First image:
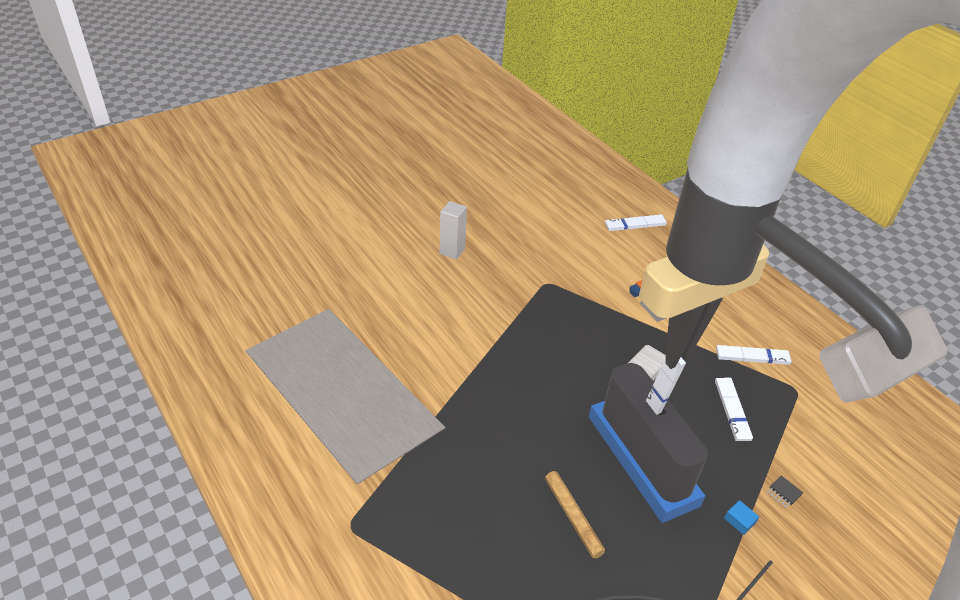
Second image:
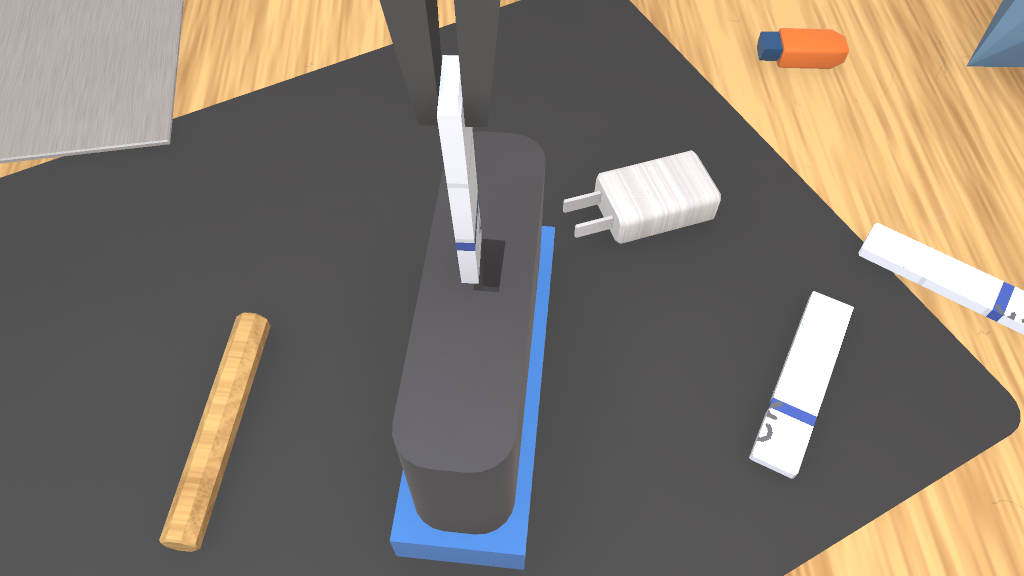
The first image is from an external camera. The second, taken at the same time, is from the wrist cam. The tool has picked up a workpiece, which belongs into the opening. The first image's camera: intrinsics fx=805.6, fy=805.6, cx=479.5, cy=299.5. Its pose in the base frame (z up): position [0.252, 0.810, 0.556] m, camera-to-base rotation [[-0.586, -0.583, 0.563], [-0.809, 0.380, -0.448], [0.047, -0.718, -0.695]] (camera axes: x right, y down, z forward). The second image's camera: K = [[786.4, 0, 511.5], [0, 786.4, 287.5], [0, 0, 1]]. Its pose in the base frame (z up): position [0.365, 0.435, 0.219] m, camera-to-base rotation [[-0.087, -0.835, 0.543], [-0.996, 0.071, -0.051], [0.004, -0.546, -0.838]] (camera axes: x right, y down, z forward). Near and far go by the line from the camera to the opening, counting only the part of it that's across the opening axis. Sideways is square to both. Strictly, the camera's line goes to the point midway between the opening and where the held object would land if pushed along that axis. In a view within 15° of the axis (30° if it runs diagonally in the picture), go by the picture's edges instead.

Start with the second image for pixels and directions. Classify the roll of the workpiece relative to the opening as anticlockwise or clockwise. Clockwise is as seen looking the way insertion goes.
Anticlockwise
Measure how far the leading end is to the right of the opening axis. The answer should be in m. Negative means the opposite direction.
-0.0048
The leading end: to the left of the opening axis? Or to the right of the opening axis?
Left
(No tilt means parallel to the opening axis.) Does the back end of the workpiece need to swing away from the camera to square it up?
Yes
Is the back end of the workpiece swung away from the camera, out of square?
No
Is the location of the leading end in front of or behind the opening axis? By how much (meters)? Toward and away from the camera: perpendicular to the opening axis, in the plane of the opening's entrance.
Behind, 0.0006 m
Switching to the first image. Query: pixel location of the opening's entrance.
[657, 406]
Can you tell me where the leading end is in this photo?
[653, 407]
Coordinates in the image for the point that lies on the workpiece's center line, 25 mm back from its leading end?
[661, 390]
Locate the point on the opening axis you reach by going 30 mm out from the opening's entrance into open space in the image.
[664, 382]
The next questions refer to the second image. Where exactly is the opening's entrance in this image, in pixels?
[489, 264]
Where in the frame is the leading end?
[471, 260]
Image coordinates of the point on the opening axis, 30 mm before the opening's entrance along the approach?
[487, 194]
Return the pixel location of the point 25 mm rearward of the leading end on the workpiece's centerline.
[466, 211]
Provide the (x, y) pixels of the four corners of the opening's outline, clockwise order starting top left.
[480, 238], [505, 240], [498, 292], [473, 290]
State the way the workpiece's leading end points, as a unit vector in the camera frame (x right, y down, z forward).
[0.01, 0.45, 0.90]
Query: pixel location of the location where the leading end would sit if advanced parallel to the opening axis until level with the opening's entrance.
[472, 264]
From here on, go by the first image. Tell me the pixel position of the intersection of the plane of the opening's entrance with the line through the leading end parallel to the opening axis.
[652, 408]
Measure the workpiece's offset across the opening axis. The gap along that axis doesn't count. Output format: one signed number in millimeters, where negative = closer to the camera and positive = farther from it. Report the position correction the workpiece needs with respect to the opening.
3.7
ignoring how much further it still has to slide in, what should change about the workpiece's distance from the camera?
make it farther
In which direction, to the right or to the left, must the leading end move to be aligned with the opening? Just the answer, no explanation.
Right
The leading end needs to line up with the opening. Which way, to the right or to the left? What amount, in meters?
Right, 0.0031 m
